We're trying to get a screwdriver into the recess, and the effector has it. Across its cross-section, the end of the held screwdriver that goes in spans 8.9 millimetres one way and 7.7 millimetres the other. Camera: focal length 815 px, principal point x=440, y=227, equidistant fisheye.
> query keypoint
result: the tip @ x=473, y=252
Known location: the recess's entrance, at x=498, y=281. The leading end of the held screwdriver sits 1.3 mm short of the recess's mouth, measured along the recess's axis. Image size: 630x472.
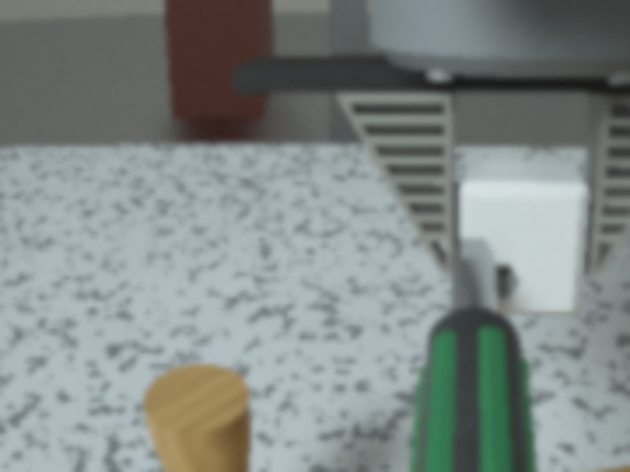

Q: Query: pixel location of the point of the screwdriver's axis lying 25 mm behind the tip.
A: x=473, y=316
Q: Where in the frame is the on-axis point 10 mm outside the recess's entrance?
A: x=499, y=304
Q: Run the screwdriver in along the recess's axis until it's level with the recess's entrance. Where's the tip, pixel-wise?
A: x=473, y=249
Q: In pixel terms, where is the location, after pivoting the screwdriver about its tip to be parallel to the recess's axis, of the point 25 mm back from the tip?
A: x=471, y=311
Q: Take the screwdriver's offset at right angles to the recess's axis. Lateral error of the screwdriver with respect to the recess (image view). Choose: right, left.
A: Left
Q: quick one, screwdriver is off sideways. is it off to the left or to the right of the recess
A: to the left
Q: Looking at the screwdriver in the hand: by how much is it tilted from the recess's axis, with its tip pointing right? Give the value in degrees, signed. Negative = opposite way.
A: -1
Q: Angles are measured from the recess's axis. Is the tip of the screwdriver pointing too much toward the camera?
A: Yes
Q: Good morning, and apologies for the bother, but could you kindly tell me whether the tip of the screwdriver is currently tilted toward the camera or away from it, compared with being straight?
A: Toward
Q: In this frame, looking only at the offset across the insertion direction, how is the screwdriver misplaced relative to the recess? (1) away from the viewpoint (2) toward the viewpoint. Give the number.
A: 2
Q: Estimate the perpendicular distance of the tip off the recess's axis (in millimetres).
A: 9.6
